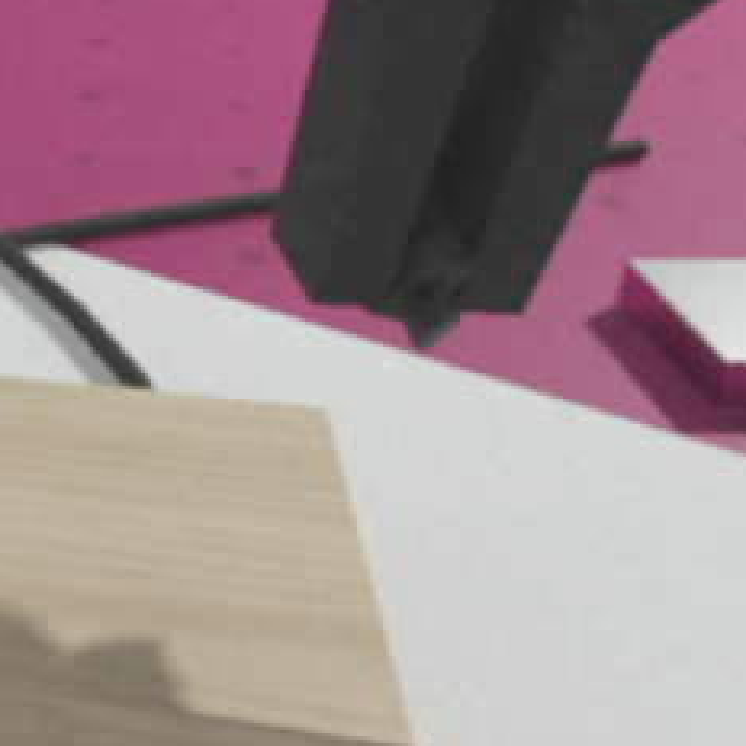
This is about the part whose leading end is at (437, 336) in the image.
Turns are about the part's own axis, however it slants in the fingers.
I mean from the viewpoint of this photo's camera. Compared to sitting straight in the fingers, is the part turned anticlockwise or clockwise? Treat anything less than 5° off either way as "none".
clockwise
